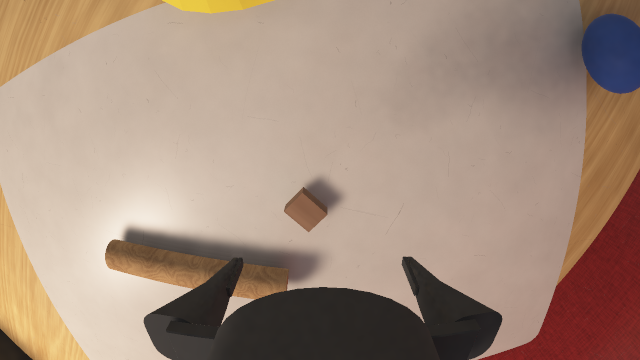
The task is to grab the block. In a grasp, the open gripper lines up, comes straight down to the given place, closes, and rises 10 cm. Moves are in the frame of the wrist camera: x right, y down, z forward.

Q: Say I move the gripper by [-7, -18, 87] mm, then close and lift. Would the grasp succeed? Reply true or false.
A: true

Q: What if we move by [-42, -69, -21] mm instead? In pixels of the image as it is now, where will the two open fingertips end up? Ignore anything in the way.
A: [149, 123] and [319, 115]

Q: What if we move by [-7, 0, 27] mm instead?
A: [242, 249] and [378, 249]
